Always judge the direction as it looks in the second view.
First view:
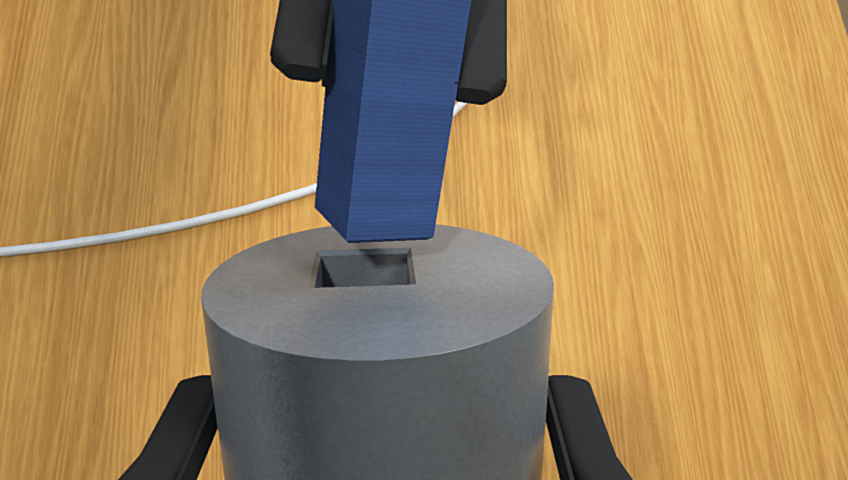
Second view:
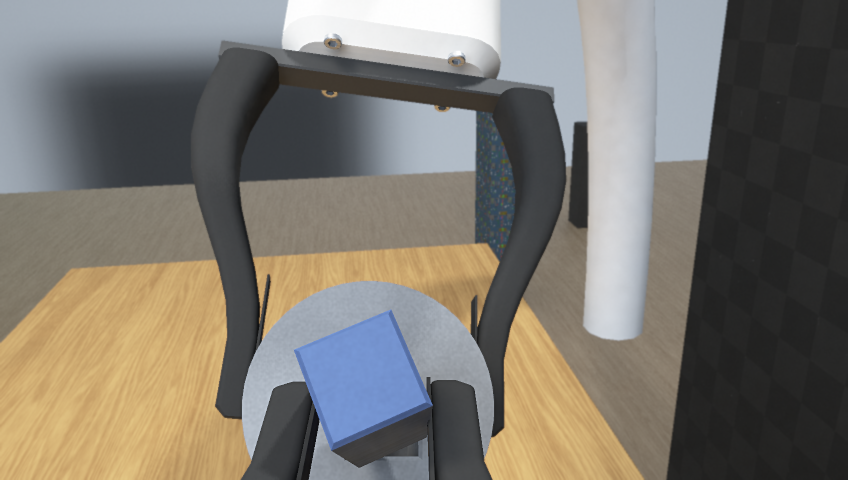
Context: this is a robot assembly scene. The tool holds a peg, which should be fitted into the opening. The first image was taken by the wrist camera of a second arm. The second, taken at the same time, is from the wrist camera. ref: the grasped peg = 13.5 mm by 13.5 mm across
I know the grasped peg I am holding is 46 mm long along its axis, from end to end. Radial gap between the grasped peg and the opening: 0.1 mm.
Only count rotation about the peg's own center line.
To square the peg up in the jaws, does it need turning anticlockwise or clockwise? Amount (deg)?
22.9° clockwise
